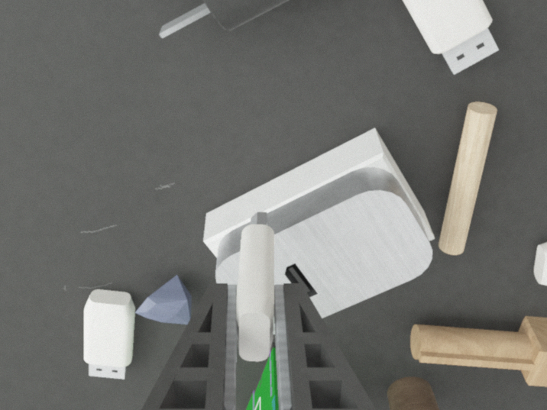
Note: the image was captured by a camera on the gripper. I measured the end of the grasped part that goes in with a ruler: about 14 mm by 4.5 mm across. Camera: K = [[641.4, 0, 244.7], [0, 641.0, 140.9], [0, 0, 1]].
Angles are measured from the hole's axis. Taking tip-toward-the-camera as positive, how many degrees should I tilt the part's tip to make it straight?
2 degrees

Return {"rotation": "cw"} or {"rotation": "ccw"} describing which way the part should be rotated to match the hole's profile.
{"rotation": "ccw"}

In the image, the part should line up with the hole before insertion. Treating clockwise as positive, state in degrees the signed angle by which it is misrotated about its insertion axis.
+32°

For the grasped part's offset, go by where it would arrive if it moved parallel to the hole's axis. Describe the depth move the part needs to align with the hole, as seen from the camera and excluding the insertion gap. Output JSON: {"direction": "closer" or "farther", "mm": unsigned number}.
{"direction": "farther", "mm": 25.0}

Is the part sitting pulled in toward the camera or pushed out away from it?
Pulled in toward the camera, 25.0 mm.

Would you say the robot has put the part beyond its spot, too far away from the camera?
No

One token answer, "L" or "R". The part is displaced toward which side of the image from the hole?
L

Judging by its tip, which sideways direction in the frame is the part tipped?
Right

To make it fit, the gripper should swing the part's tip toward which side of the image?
Left

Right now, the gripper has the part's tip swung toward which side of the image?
Right
